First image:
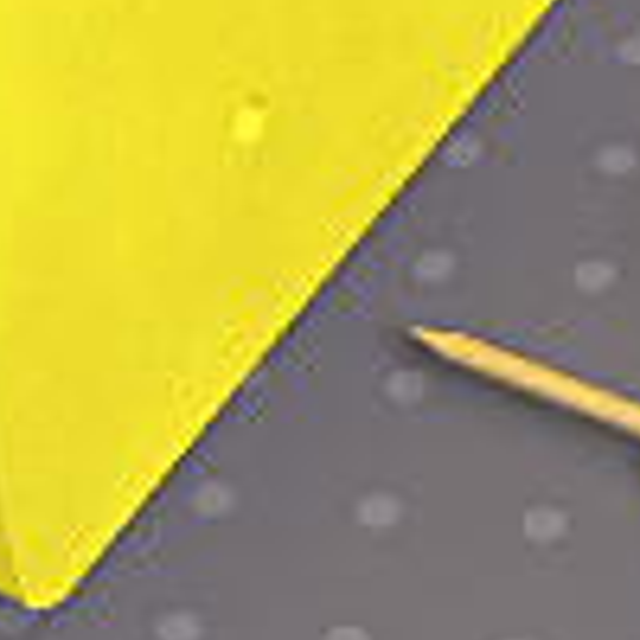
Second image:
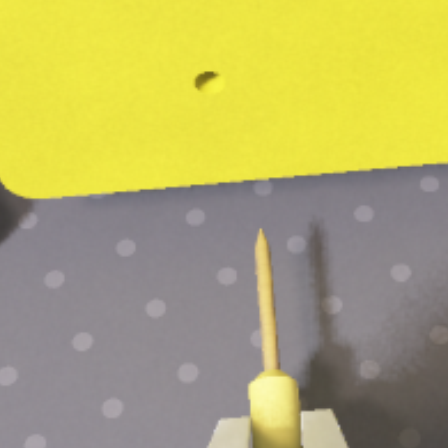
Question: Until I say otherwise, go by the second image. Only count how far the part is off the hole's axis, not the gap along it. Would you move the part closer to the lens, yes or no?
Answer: Yes
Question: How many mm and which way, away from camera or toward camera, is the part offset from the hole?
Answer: 25.7 mm away from the camera.
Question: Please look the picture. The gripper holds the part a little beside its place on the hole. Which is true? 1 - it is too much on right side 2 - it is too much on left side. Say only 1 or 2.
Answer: 1
